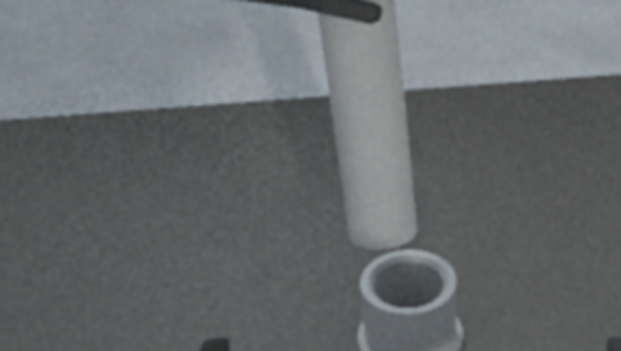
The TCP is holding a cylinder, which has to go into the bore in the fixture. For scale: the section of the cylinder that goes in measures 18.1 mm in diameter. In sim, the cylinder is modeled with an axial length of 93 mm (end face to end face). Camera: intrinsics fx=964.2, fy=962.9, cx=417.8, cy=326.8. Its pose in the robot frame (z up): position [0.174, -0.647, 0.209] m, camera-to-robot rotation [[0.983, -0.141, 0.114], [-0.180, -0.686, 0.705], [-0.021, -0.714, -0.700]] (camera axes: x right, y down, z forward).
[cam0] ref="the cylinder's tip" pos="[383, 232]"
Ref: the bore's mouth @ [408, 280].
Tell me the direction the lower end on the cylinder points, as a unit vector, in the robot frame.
[0.03, -0.19, -0.98]
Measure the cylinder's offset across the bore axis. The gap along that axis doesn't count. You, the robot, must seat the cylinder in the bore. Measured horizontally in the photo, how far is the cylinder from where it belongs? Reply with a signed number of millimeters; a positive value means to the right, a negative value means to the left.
-6.2 mm
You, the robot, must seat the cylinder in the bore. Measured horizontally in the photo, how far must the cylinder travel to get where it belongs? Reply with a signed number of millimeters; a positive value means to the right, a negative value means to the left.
+6.2 mm
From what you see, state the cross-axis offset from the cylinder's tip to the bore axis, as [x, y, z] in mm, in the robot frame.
[6.4, 1.5, 0.0]
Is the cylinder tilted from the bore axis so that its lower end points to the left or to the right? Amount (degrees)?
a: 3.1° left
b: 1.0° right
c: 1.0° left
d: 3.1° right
d
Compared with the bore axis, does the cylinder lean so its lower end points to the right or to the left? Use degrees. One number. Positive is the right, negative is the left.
+3.1
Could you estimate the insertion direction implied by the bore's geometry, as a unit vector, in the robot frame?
[0.00, 0.00, -1.00]
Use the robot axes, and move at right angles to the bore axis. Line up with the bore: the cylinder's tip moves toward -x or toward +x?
+x
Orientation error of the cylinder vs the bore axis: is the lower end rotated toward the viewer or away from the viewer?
Toward
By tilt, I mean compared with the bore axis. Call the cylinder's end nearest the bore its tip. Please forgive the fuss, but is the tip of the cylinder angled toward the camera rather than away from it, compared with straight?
Yes
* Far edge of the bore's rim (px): [406, 257]
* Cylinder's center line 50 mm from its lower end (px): [360, 45]
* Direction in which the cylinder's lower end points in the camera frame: [0.08, 0.83, 0.56]
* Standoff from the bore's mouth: 19.6 mm
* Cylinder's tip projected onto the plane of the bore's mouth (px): [386, 287]
